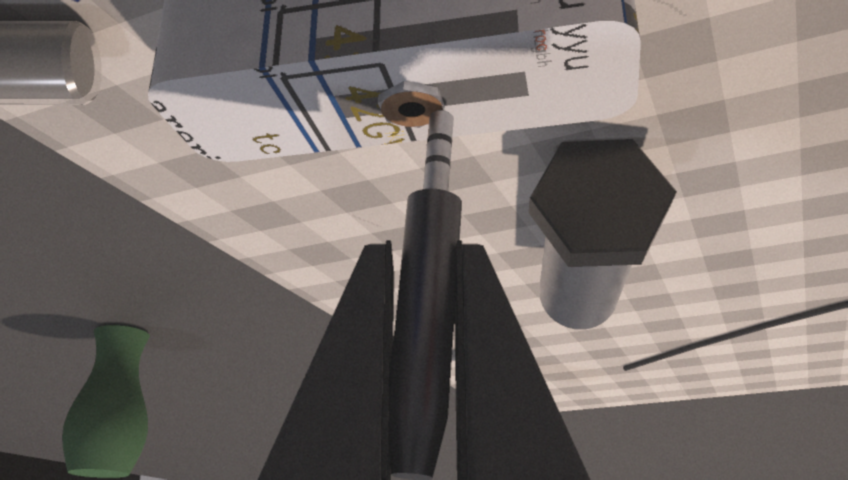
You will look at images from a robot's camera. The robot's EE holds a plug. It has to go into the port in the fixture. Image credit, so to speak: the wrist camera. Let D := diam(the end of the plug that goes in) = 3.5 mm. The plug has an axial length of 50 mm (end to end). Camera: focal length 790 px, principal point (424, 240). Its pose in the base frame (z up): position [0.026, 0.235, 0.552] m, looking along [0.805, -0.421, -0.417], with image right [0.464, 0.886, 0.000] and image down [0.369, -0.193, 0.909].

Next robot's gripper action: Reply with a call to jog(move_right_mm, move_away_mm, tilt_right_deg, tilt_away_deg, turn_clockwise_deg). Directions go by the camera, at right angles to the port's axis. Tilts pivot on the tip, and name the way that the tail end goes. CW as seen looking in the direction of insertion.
jog(-4.3, -1.0, 5, 0, 0)
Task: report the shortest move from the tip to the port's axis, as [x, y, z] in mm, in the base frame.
[-2.8, -3.3, 0.0]
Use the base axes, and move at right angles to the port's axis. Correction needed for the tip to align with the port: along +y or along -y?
-y
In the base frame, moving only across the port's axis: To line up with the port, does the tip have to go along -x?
Yes
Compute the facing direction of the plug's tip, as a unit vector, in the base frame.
[0.04, 0.07, -1.00]
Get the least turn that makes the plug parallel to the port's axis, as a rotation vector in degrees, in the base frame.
[-4, 2, 0]
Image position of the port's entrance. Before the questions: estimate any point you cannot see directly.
(411, 109)
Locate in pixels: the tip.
(441, 114)
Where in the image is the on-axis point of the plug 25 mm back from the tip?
(428, 277)
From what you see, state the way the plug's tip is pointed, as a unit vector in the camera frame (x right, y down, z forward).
[0.08, -0.90, 0.42]
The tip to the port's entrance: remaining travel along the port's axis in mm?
0.2 mm
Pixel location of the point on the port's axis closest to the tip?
(411, 110)
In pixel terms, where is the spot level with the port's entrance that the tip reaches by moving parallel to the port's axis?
(441, 113)
